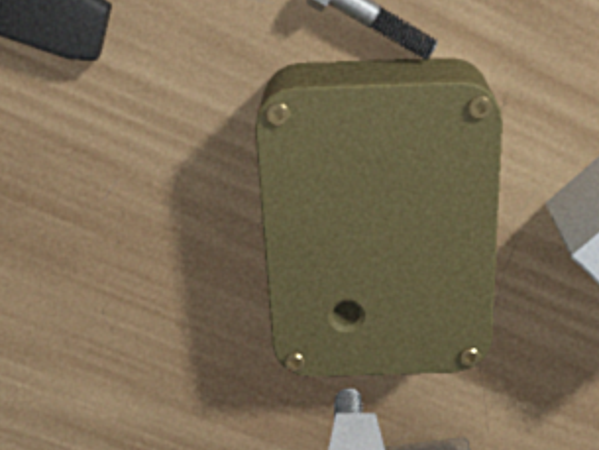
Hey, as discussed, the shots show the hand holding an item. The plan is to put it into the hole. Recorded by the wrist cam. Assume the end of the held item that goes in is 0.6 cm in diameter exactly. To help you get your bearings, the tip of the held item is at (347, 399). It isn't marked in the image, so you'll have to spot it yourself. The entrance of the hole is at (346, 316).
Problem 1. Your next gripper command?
It's lined up and straight, so push it straight in.
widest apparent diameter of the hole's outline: 28 px
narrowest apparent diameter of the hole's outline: 24 px
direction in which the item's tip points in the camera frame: [0.00, -0.47, 0.88]
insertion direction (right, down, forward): [0.00, -0.47, 0.88]
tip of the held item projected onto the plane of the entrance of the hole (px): (347, 315)
